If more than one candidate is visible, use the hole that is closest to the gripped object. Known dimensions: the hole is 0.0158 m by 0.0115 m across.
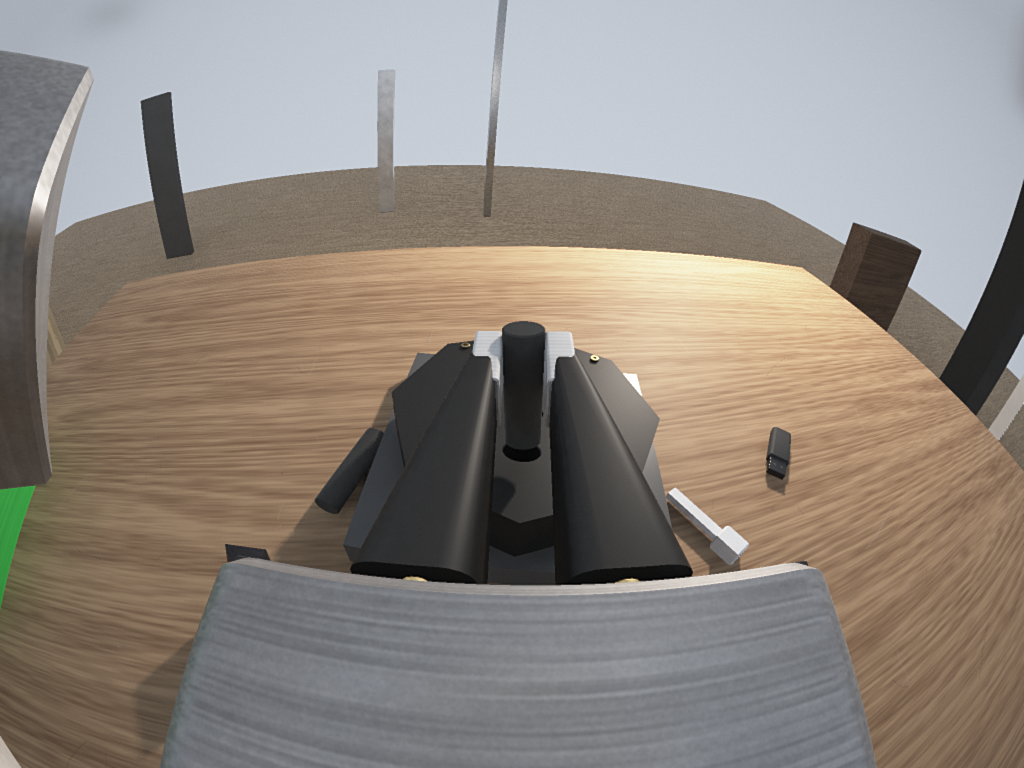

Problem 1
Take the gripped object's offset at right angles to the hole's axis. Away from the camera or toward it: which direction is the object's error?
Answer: Toward the camera.
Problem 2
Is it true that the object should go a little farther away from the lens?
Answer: Yes
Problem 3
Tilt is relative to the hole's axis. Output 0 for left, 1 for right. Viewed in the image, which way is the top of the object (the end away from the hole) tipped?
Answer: 0
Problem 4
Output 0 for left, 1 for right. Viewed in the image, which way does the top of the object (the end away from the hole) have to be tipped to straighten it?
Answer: 1
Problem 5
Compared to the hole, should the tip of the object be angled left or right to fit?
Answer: Left.
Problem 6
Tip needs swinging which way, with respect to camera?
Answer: Toward the camera.
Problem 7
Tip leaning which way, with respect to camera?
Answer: Away from the camera.
